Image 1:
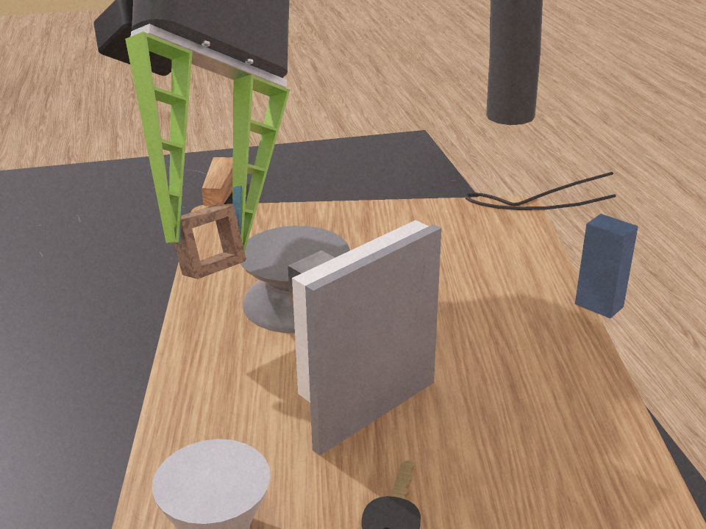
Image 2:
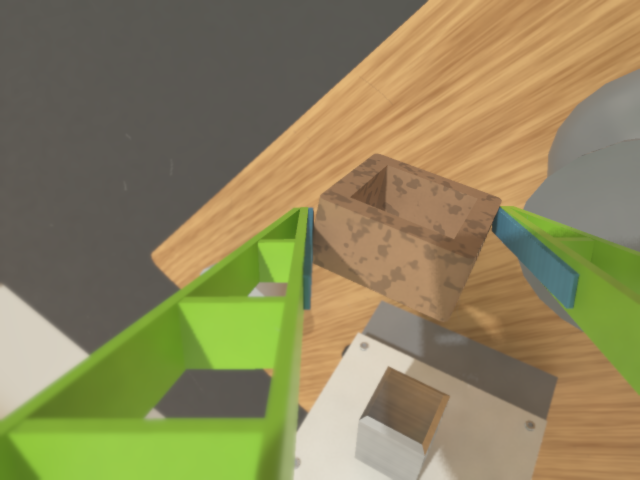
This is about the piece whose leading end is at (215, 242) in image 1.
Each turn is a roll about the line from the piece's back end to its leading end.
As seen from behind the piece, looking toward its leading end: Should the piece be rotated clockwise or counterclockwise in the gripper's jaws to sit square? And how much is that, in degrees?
27° counterclockwise
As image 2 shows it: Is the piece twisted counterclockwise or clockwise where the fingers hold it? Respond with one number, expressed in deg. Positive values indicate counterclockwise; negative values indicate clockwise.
-27
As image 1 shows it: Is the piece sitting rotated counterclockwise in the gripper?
Yes
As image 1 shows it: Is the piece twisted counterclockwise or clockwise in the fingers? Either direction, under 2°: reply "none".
Counterclockwise
